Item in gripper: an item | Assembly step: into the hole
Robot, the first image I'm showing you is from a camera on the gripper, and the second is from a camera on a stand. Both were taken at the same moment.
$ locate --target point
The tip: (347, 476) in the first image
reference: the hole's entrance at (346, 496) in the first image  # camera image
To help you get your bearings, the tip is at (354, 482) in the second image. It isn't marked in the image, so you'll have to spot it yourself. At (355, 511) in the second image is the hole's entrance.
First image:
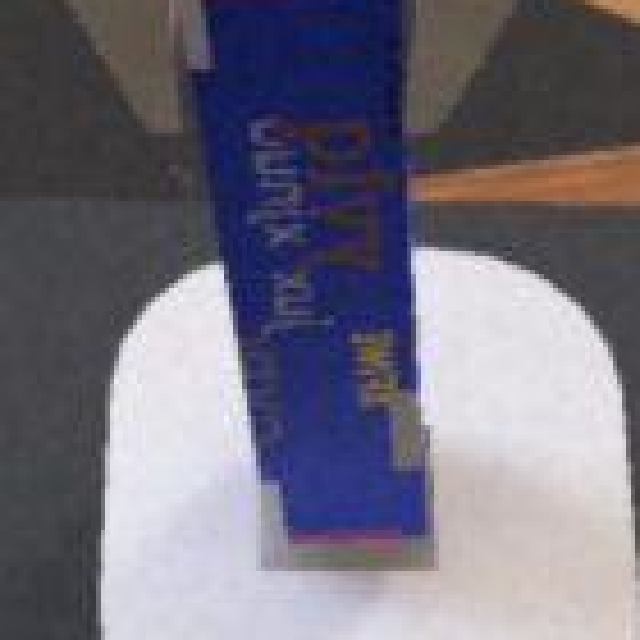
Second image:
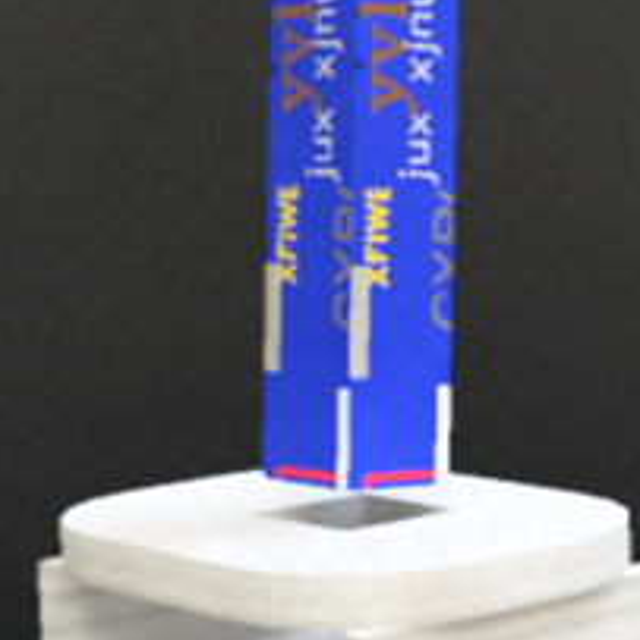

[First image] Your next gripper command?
Swing the item's rear end 5° right, pivoting on its tip. Then push it straight in.
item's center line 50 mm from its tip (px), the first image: (308, 119)
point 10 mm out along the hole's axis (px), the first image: (349, 435)
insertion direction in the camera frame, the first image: [-0.01, 0.55, 0.84]
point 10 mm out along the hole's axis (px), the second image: (352, 422)
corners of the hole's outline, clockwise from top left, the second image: (250, 514), (364, 492), (462, 509), (346, 532)
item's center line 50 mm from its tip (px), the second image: (363, 28)
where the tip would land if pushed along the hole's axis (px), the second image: (356, 511)
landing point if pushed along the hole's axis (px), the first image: (346, 495)
